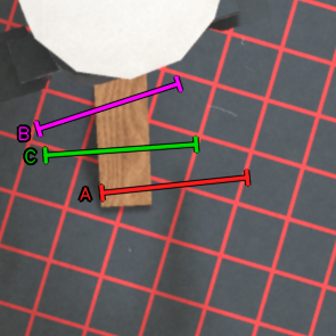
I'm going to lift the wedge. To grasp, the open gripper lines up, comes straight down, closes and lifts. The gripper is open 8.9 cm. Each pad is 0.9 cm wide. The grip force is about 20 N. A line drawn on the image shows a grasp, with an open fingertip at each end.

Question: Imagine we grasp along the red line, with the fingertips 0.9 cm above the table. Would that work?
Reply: No
